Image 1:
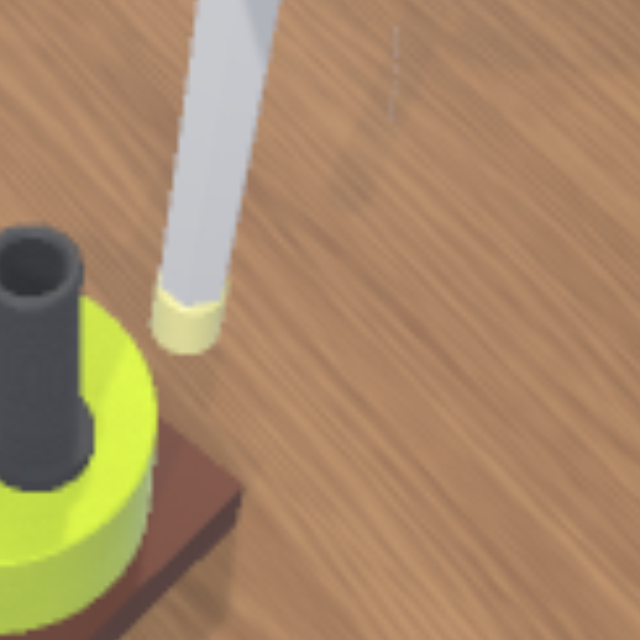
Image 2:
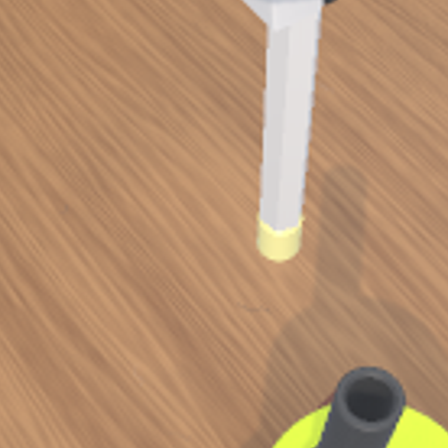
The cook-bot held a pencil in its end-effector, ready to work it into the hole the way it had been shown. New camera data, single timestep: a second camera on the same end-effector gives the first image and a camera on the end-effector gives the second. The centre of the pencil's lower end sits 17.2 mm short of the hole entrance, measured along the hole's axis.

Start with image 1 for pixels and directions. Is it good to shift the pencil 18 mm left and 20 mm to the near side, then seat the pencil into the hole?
Not yet. That move goes the wrong way. Swing the pencil's tail end 2° left, pivoting on its lower end. Shift the pencil 18 mm left and 20 mm to the far side. Then slide it straight in.
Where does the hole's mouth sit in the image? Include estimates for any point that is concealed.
[30, 263]
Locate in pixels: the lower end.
[184, 330]
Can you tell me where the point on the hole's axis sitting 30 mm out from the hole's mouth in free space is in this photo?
[24, 98]
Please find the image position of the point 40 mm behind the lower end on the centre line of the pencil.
[227, 73]
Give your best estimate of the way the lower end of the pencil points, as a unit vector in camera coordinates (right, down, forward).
[-0.03, 0.60, 0.80]
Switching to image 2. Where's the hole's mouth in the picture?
[370, 397]
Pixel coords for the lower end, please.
[278, 246]
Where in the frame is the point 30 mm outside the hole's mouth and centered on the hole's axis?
[403, 313]
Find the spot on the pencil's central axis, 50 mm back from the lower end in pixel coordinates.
[293, 36]
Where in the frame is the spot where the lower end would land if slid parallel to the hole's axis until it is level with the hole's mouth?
[270, 297]
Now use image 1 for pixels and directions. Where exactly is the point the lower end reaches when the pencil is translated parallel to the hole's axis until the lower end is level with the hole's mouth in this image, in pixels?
[175, 413]
